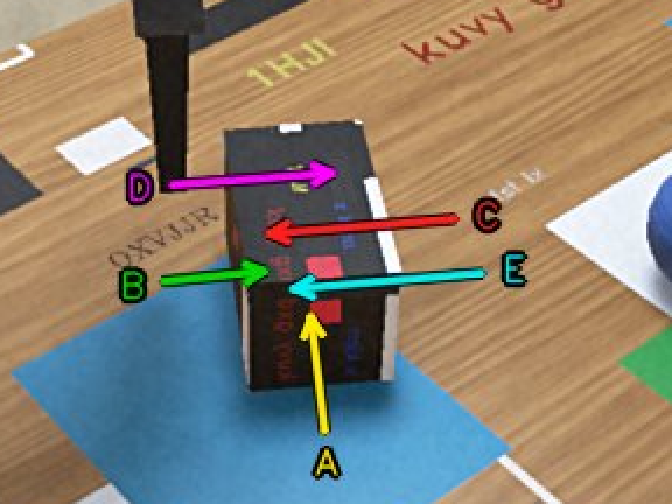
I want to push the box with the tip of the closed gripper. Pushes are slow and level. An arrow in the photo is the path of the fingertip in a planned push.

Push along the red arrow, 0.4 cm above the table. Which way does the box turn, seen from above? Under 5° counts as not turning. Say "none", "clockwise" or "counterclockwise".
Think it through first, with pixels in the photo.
The push goes from (454, 218) to (269, 233).
In the photo, it goes mostly left.
The center of mass is at (306, 252). Projected to the push's height, it's at (305, 296).
The push's line passes above the center of mass.
Pushing left, above the center of mass, turns it counterclockwise.
Answer: counterclockwise
